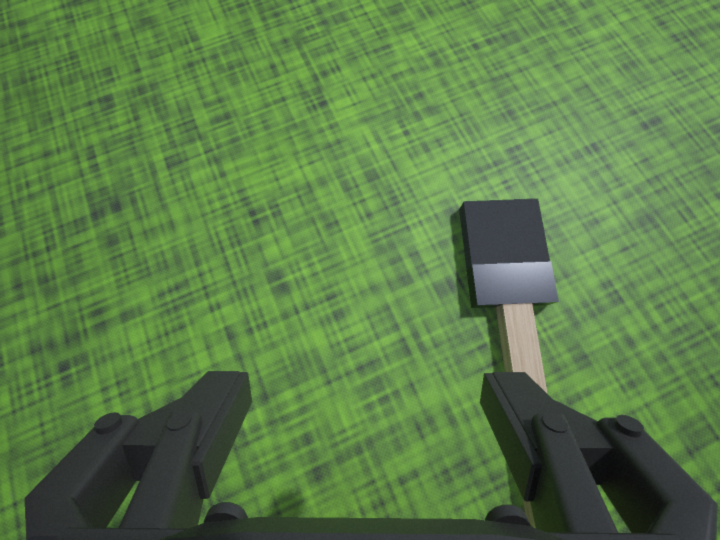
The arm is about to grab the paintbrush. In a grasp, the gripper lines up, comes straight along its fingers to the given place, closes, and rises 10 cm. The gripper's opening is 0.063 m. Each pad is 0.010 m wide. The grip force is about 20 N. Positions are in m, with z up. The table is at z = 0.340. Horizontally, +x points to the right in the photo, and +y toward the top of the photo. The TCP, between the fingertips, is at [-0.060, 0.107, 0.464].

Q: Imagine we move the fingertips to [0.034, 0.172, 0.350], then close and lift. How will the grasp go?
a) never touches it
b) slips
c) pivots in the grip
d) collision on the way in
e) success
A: e
